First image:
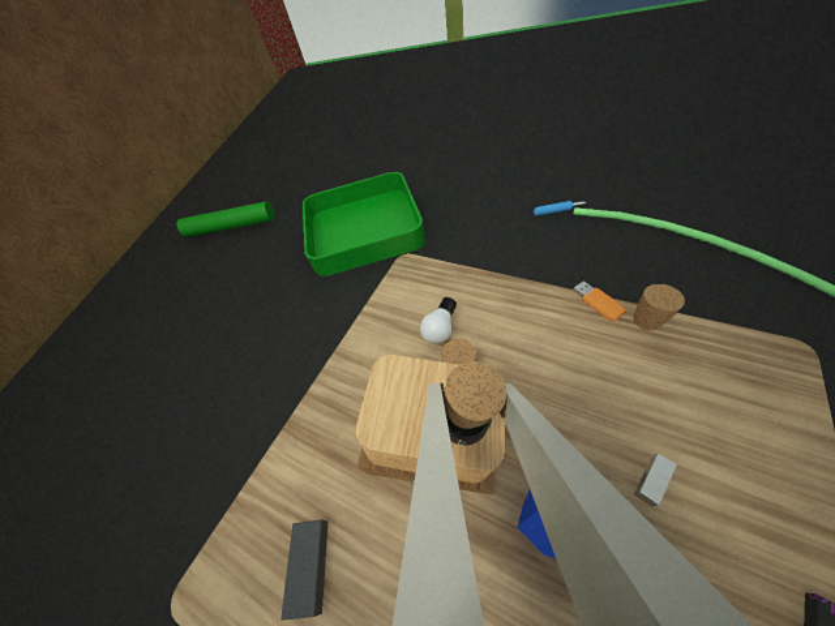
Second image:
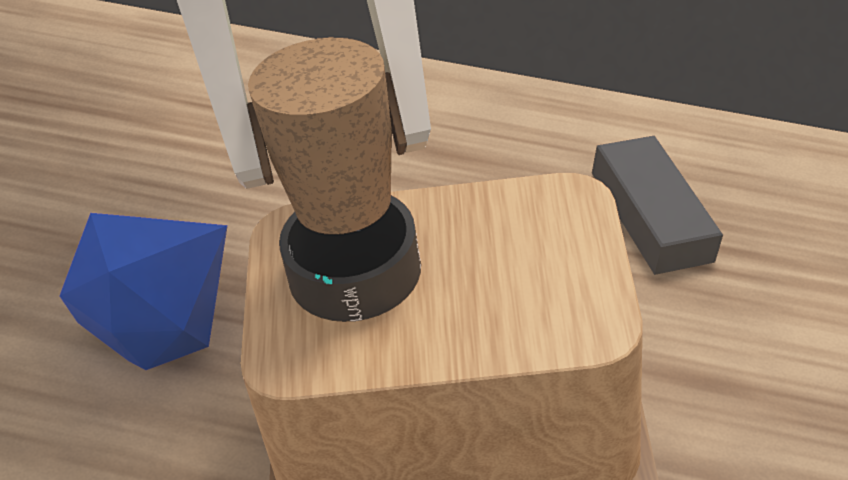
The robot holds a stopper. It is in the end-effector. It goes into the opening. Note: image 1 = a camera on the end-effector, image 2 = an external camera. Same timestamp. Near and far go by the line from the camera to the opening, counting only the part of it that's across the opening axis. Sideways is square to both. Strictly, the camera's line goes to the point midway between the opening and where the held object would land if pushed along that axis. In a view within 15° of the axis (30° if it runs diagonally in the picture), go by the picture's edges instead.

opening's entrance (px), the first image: (465, 411)
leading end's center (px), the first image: (466, 408)
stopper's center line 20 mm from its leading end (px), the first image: (471, 397)
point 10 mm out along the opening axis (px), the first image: (467, 405)
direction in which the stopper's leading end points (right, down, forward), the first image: [0.00, 0.52, 0.86]
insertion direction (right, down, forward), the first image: [0.00, 0.58, 0.82]
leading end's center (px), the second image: (343, 202)
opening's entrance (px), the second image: (346, 234)
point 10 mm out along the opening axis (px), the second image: (339, 198)
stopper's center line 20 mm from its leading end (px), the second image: (325, 121)
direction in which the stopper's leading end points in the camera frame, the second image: [0.12, 0.76, 0.64]
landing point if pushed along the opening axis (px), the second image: (348, 230)
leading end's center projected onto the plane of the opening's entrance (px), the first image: (464, 413)
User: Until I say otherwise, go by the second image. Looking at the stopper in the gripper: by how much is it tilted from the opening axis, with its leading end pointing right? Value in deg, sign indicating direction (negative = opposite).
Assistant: 0
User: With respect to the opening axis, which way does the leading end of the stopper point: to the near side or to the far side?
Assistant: near side
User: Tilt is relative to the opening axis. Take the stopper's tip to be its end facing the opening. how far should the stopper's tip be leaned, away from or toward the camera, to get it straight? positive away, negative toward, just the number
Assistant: +4°
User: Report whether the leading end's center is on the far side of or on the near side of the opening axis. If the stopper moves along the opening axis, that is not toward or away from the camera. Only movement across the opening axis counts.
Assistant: far side
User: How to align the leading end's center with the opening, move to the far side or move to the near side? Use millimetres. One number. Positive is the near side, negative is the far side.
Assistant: 0.9
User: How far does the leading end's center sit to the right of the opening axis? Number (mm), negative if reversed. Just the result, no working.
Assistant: 0.5
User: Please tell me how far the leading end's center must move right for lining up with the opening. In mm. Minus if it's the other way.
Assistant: -0.5
